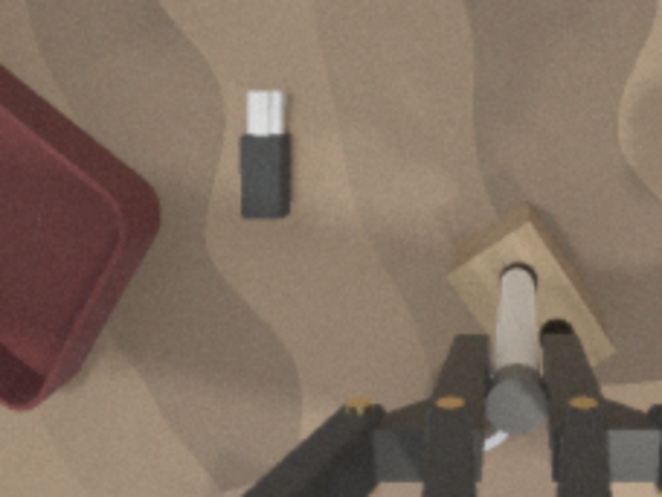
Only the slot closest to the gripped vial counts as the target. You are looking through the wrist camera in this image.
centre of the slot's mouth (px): (518, 281)
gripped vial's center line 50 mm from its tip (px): (516, 335)
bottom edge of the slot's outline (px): (518, 299)
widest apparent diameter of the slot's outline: 38 px
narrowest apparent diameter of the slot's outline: 36 px
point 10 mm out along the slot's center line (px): (519, 289)

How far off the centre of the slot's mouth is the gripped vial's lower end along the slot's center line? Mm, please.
Can't tell exactly when looking along the axis: about 0 to 24 mm. A look from the side would help.
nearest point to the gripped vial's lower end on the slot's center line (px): (519, 285)
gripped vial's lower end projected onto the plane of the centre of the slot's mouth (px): (516, 280)

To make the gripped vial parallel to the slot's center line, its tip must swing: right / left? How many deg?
0°
